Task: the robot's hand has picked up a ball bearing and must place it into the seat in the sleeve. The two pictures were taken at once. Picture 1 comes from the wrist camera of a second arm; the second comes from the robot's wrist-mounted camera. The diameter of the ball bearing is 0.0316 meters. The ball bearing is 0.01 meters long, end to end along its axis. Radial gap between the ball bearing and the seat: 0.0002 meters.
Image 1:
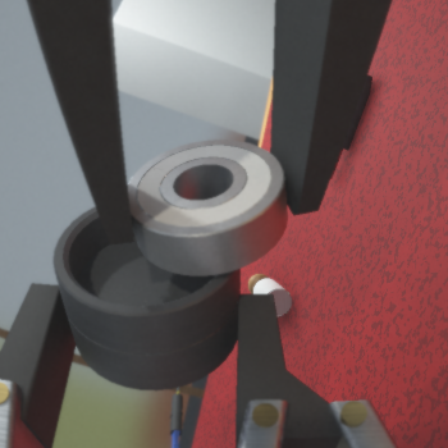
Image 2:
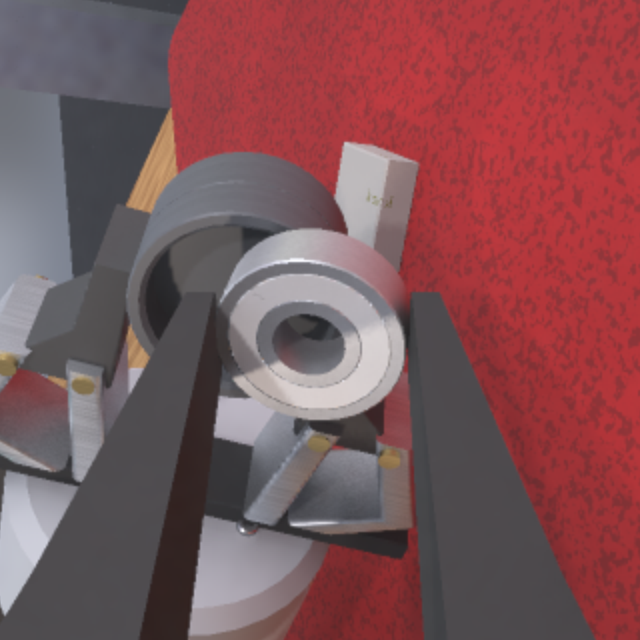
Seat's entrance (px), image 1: [145, 245]
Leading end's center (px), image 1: [211, 220]
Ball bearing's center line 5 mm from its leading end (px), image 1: [207, 201]
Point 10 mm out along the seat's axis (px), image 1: [141, 204]
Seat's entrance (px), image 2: [237, 312]
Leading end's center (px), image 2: [318, 311]
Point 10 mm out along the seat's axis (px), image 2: [232, 345]
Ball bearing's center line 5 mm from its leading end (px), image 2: [313, 328]
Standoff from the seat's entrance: 2.3 mm
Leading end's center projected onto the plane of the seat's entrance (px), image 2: [319, 304]
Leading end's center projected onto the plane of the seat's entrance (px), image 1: [211, 229]

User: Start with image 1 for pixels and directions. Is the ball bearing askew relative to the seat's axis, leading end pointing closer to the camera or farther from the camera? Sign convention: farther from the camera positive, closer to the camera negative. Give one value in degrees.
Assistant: 2

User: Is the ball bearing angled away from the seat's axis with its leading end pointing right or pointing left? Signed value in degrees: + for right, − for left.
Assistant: 8

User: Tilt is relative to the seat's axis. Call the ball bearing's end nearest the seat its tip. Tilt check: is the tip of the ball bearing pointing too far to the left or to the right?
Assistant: right

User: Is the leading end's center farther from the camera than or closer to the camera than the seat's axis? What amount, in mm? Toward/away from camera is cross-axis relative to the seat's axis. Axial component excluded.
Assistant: 3.7 mm farther

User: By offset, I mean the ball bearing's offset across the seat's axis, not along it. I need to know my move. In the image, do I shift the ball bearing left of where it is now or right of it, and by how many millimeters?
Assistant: Left of it, 13.6 mm

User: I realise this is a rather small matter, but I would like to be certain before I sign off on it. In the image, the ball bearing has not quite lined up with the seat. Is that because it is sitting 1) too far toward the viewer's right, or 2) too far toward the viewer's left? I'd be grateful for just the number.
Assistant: 1

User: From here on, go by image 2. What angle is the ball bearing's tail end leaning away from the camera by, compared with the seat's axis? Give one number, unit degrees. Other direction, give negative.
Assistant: 1

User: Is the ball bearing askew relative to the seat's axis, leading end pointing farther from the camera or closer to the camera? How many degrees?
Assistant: 1 deg closer
